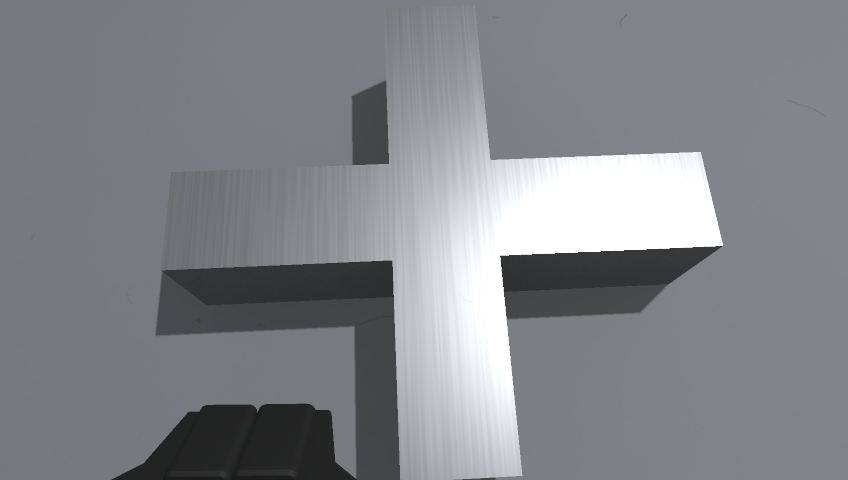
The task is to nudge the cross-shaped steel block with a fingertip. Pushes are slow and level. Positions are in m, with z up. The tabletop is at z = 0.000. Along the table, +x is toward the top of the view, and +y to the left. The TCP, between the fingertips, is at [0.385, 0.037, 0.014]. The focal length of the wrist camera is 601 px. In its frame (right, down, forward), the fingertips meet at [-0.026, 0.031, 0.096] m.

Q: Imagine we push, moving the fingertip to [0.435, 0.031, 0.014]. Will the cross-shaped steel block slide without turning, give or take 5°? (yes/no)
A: no
